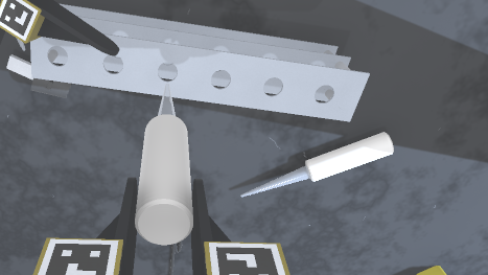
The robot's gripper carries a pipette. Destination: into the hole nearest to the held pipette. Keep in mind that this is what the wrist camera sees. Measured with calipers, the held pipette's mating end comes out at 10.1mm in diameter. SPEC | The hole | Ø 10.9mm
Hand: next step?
It's lined up and straight, so guide it straight in.

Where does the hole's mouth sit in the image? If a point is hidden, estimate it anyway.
[167, 72]

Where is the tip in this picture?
[167, 85]

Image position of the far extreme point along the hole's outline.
[167, 81]

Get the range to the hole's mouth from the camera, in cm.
24.4 cm

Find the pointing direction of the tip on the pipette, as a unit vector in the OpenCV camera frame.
[0.00, -0.58, 0.81]

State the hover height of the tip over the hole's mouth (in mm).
21.0 mm

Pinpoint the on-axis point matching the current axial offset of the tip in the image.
[167, 85]

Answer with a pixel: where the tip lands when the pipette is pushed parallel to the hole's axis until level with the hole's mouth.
[167, 71]

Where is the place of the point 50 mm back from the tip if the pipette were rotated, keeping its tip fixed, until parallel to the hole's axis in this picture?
[166, 127]

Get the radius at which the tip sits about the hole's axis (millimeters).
0.1 mm
